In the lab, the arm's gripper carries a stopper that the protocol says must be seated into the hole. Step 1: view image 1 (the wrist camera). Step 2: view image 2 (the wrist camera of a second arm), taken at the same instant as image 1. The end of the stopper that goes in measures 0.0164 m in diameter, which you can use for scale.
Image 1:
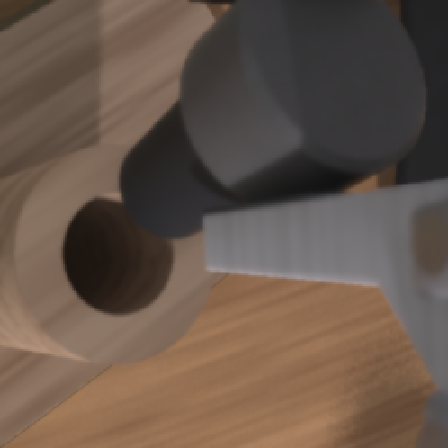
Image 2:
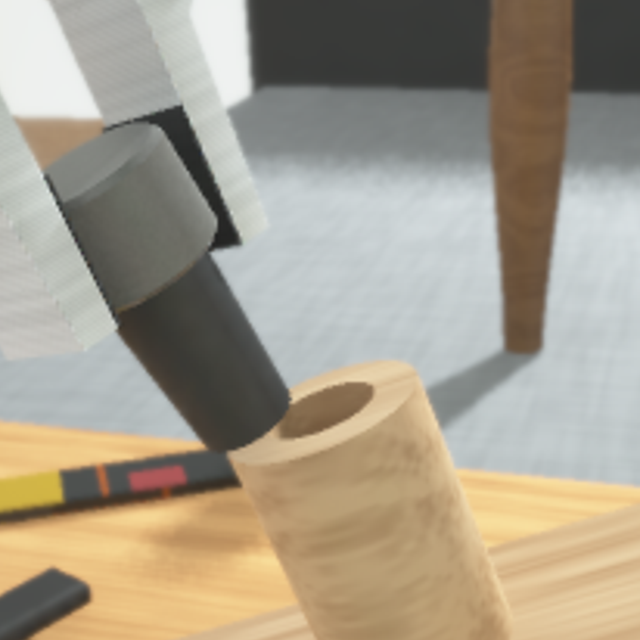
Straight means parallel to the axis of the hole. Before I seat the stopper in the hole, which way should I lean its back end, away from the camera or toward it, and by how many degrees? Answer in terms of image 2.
Away from the camera, by 9 degrees.

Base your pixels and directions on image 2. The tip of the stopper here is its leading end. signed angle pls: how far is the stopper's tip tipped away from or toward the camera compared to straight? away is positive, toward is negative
+9°

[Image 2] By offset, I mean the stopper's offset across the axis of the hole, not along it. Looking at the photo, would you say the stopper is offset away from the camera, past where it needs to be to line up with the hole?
No

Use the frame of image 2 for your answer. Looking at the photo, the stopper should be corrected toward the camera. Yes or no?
No

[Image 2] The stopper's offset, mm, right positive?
-10.5 mm

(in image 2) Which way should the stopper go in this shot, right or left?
It should go right.

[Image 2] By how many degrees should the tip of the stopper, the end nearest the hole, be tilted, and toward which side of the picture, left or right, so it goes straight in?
8° to the left

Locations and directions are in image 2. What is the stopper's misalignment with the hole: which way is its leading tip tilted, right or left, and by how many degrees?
Right, 8 degrees

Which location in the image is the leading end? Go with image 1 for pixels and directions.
(167, 187)

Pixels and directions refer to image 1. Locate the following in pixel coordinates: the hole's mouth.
(119, 253)

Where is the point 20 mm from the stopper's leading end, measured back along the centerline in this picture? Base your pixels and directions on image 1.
(237, 137)

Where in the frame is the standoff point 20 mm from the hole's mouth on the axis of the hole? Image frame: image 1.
(188, 247)

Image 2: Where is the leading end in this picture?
(246, 418)

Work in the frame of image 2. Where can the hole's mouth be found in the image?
(321, 409)

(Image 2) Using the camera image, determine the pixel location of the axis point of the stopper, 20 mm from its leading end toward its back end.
(174, 309)

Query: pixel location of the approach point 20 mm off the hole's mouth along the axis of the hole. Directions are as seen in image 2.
(268, 287)

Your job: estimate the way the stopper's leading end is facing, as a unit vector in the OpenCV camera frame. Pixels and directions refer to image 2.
[0.43, 0.73, 0.54]

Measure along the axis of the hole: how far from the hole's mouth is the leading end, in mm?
3.9 mm

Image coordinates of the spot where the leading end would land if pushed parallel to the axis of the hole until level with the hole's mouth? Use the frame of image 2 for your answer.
(257, 441)

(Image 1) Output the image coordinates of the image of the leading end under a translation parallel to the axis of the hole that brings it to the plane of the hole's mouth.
(155, 190)
